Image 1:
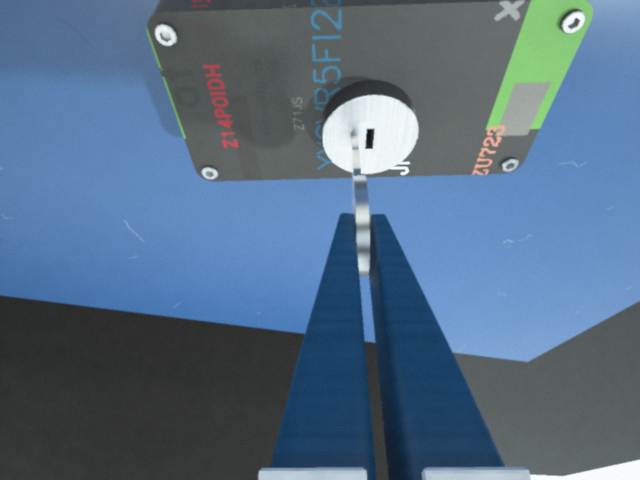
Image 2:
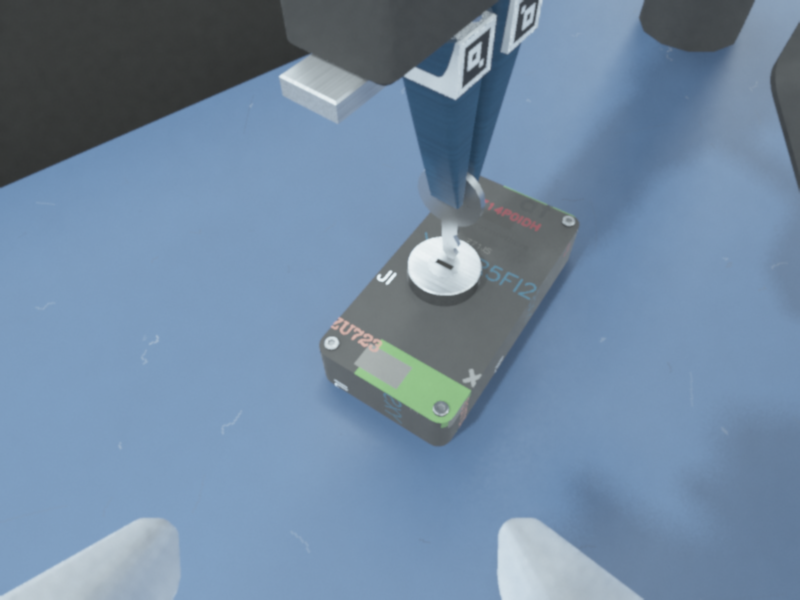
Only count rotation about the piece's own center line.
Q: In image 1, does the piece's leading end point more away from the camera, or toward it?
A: Away
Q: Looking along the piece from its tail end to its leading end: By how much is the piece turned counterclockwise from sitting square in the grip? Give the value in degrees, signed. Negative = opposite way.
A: 6
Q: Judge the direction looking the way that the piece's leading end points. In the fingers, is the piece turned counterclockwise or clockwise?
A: Counterclockwise
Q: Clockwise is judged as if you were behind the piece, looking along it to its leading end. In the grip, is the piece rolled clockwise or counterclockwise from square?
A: Counterclockwise
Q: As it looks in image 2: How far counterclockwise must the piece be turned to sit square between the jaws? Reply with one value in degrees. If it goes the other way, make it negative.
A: -6
